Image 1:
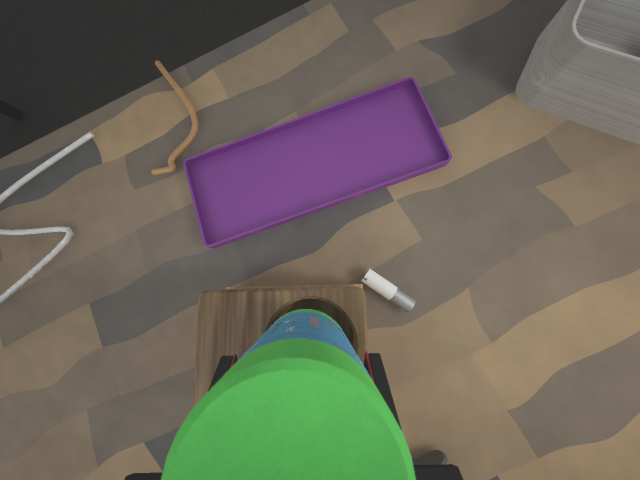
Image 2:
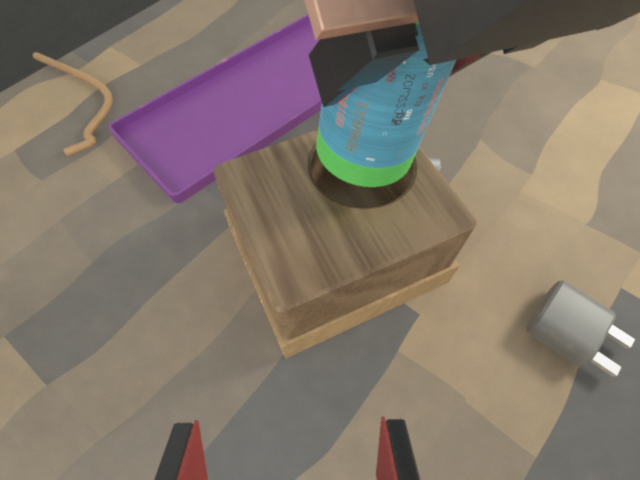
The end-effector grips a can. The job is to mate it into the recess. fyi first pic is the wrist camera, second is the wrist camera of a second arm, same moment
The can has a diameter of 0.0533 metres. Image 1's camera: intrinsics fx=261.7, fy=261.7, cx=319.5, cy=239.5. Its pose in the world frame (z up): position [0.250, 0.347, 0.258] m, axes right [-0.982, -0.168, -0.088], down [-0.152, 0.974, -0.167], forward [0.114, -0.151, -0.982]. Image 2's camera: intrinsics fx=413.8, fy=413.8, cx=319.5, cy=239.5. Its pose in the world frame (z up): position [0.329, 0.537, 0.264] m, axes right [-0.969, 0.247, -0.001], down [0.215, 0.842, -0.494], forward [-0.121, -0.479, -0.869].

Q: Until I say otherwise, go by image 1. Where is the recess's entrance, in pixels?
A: (310, 344)
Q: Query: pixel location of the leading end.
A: (305, 352)
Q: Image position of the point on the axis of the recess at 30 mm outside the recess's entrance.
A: (303, 356)
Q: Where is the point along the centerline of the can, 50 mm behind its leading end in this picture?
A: (301, 383)
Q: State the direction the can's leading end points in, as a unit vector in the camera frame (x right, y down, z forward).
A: [-0.02, 0.16, 0.99]
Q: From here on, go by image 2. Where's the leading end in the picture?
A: (363, 151)
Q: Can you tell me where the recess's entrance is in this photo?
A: (362, 163)
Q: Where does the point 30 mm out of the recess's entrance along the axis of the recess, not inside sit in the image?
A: (367, 126)
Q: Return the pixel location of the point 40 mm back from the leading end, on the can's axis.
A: (380, 91)
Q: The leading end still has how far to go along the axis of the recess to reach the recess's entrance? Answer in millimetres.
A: 13 mm
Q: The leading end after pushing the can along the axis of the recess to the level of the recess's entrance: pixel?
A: (361, 166)
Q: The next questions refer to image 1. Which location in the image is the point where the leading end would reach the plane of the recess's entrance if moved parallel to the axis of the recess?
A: (308, 347)
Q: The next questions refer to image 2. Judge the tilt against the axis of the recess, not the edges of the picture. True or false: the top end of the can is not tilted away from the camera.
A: False
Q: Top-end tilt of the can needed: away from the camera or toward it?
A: The top end needs tilting 3° toward the camera.
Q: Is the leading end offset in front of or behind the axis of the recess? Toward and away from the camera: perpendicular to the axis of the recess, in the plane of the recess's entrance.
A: in front
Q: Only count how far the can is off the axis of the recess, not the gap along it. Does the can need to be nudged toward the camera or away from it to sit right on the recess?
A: Away from it
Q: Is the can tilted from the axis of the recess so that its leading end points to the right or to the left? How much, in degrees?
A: left, 6°
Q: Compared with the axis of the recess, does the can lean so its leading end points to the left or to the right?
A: left
